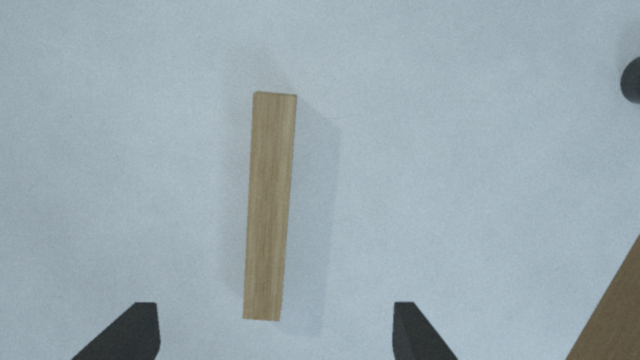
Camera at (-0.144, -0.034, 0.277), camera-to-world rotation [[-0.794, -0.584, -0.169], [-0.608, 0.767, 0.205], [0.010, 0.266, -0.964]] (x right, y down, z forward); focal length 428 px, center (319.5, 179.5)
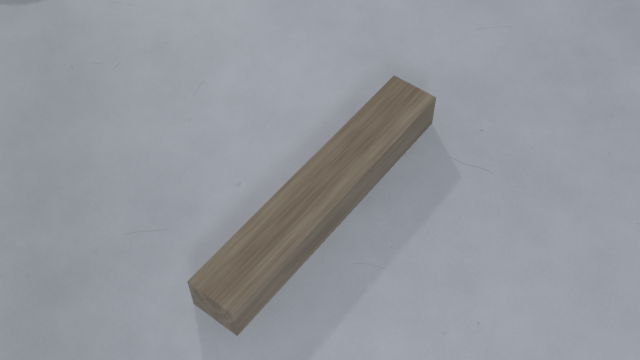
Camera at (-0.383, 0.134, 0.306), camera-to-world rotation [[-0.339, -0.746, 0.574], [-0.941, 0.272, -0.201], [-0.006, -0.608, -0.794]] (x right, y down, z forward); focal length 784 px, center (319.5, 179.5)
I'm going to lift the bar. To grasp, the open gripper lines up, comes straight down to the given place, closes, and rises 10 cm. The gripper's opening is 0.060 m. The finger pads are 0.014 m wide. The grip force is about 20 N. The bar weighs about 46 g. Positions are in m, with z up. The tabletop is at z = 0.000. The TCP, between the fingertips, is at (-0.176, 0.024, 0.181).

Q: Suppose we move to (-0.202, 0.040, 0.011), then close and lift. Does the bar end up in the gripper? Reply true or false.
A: false

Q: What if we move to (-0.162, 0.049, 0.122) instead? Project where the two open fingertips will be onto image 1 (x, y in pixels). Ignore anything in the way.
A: (149, 262) and (301, 262)

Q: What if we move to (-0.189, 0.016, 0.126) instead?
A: (249, 243) and (406, 243)

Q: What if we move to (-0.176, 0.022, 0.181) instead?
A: (163, 317) and (398, 317)

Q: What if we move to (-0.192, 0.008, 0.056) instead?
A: (282, 182) and (394, 182)
